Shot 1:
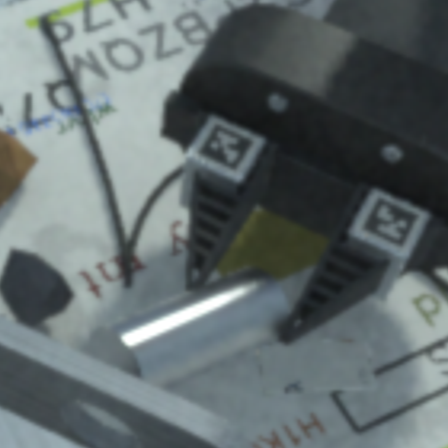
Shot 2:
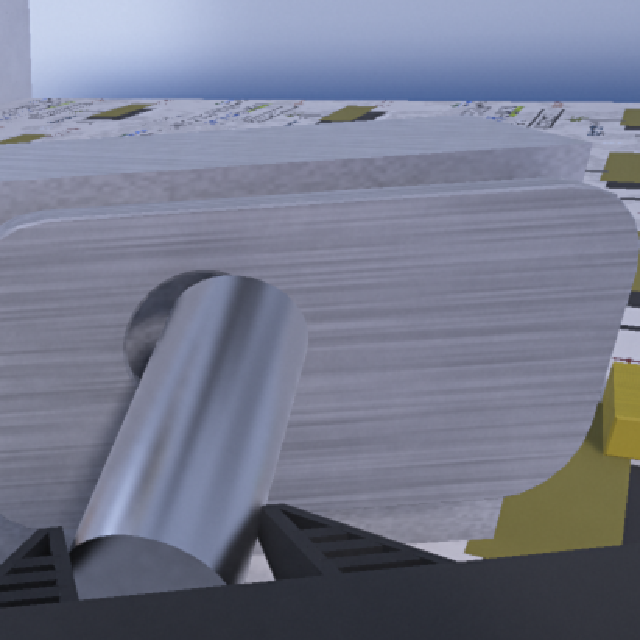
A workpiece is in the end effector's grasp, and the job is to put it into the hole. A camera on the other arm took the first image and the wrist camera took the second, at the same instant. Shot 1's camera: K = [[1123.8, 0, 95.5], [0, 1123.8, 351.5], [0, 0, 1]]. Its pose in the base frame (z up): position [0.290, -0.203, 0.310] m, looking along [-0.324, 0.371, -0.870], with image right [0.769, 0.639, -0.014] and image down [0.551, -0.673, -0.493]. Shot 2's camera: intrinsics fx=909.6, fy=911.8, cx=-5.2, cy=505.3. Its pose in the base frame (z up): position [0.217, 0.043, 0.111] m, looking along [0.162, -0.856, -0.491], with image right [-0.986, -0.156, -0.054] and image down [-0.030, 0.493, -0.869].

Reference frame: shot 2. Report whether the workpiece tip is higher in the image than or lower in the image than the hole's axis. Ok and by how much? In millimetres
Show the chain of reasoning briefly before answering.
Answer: Tip at [236, 335], hole at [196, 343]
Gap along the axis ≈ 8.2 mm
Pushed straight in, it lands at [222, 318]
Its miss has a component of 24.1 px toward the top of the picture
Scale that way ≈ 5.89 px/mm
Offset = 24.1 / 5.89 = 4.1 mm
Final answer: 4.1 mm higher

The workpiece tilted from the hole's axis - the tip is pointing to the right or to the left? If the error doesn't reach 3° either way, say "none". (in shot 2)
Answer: right

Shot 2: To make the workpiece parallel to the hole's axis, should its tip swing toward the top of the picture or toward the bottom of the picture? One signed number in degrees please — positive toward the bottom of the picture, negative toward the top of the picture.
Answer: 20

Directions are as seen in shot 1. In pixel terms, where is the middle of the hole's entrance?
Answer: [113, 407]

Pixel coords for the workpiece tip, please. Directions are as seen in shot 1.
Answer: [114, 367]

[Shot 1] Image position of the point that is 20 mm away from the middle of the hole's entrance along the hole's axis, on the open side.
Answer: [149, 346]

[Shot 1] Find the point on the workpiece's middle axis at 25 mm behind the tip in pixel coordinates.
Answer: [187, 336]

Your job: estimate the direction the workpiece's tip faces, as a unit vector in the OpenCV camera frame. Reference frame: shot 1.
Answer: [-0.78, 0.33, -0.54]

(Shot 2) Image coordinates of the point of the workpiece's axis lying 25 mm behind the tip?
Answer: [198, 443]

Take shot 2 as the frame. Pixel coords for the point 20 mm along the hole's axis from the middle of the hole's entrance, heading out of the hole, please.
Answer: [228, 388]

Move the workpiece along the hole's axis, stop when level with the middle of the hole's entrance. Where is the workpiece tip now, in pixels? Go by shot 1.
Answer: [98, 393]

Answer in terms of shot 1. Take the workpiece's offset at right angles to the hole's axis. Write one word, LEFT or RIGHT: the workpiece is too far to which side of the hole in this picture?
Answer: LEFT

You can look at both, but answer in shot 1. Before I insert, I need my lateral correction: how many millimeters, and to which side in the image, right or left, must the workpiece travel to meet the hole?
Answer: 4.9 mm, right
